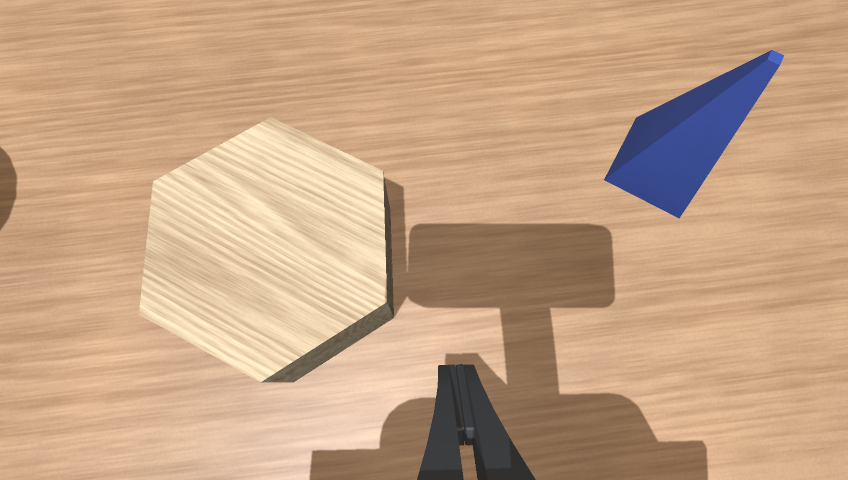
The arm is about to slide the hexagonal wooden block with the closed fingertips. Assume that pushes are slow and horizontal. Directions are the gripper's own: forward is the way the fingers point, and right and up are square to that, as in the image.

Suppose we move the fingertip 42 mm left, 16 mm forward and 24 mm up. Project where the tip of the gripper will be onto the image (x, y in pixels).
(316, 280)

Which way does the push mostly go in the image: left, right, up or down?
left

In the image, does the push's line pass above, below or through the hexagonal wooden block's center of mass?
Through it

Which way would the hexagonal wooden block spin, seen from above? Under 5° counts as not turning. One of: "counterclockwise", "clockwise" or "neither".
neither
